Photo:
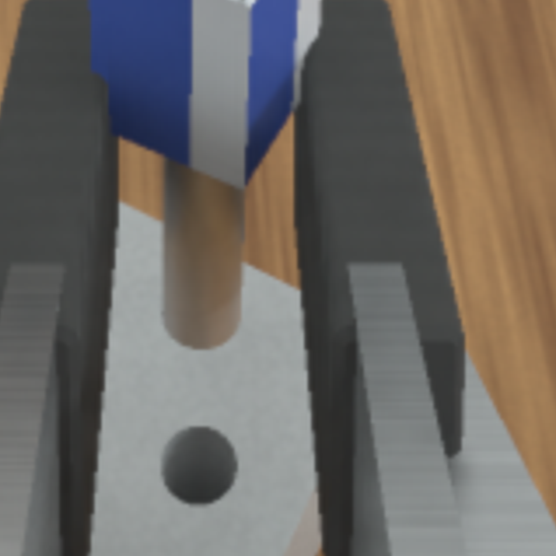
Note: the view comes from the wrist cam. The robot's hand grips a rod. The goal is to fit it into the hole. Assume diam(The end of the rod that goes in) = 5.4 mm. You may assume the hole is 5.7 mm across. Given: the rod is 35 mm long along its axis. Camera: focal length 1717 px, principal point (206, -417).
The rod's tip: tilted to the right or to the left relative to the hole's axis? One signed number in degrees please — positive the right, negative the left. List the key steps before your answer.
Tip at (201, 315)
20 mm back along its center line: (206, 103)
If it were straight, that would be at (203, 154)
The difference has a component of 2.4 px to the right
At about 16.13 px/mm, that's 2.4 / 16.13 = 0.1 mm
Its top leans asin(0.1 / 20) = 0° that way
Final answer: 0
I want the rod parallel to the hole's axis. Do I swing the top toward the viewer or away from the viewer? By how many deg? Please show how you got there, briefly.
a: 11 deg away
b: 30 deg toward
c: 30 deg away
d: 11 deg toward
Tip at (201, 315)
20 mm back along its center line: (206, 103)
If it were straight, that would be at (203, 154)
The difference has a component of 53.4 px away from the viewer
At about 14.29 px/mm, that's 53.4 / 14.29 = 3.7 mm
Its top leans asin(3.7 / 20) = 11° that way, so its tip points toward the viewer
Final answer: d
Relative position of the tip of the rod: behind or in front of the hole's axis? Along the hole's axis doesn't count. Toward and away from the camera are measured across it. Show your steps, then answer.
Tip at (201, 315), hole at (198, 465)
Gap along the axis ≈ 17.4 mm
Pushed straight in, it lands at (200, 428)
Its miss has a component of 36.2 px away from the viewer
Scale that way ≈ 13.79 px/mm
Offset = 36.2 / 13.79 = 2.6 mm
Final answer: Behind
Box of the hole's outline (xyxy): [160, 426, 237, 505]
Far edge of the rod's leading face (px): (201, 281)
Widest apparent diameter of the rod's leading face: 79 px
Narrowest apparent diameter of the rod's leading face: 68 px
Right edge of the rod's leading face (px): (240, 315)
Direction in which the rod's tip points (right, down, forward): [-0.02, 0.87, 0.49]
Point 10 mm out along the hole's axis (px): (199, 403)
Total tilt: 11 deg
